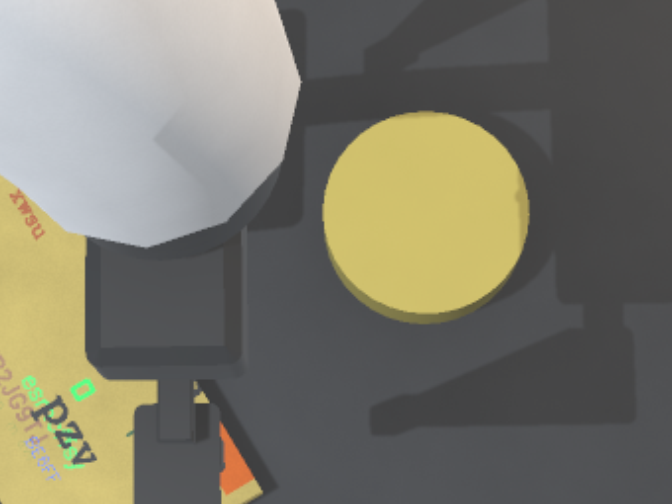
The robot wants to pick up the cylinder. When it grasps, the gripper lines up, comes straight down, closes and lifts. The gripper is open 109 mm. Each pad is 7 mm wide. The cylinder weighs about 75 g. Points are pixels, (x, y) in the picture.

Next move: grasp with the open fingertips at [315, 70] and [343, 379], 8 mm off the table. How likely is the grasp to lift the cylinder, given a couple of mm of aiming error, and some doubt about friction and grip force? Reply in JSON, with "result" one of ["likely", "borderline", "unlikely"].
{"result": "unlikely"}
